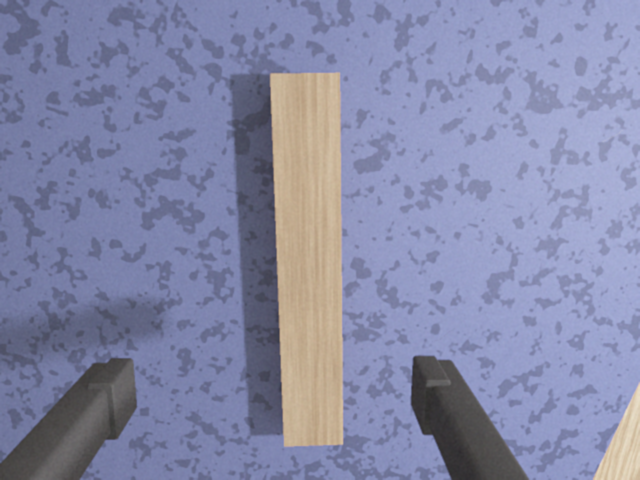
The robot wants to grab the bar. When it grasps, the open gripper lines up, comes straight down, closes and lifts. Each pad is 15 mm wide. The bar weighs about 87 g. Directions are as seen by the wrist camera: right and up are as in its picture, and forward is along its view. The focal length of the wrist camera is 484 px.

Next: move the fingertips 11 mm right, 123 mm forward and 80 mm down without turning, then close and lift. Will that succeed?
No

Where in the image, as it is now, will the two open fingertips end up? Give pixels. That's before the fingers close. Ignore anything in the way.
[235, 458] and [390, 456]

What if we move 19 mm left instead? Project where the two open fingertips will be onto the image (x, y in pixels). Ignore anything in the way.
[77, 383] and [353, 380]

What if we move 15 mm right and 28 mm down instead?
[183, 468] and [457, 464]
